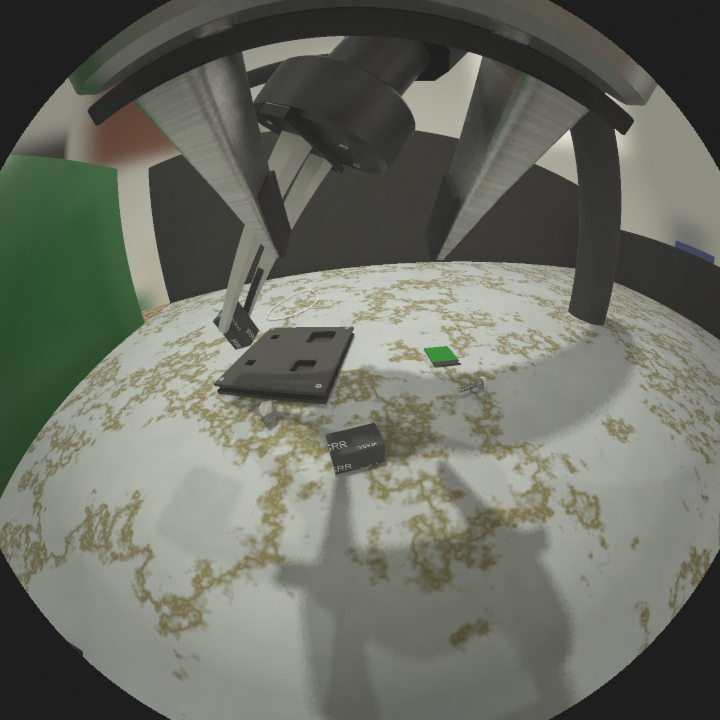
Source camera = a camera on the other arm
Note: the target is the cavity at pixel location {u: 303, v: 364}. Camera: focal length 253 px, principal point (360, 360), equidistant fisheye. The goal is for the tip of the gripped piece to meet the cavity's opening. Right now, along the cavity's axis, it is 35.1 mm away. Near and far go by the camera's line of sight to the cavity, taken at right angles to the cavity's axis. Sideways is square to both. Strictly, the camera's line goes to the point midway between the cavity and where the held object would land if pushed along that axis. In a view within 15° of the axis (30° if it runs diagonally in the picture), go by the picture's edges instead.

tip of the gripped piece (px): (247, 339)
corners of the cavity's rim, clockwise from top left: (296, 358), (317, 358), (310, 370), (288, 370)
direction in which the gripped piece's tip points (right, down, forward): [0.35, 0.67, 0.65]
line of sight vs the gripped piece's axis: 68 degrees
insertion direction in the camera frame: [0.06, 0.86, 0.50]
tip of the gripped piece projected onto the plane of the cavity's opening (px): (259, 380)

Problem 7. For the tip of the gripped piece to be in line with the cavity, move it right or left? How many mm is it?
37.3 mm right

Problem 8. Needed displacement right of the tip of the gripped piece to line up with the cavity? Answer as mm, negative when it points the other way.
+37.3

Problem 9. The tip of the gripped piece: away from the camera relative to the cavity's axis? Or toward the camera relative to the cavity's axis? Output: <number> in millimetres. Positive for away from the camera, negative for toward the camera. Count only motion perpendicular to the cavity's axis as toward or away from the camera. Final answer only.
-7.3

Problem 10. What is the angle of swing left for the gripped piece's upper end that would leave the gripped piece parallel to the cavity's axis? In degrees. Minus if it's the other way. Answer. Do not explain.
-21

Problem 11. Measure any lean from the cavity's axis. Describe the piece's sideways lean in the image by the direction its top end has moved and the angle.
Left, 21°

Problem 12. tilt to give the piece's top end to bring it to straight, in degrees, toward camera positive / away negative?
-5°
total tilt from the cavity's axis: 22 degrees
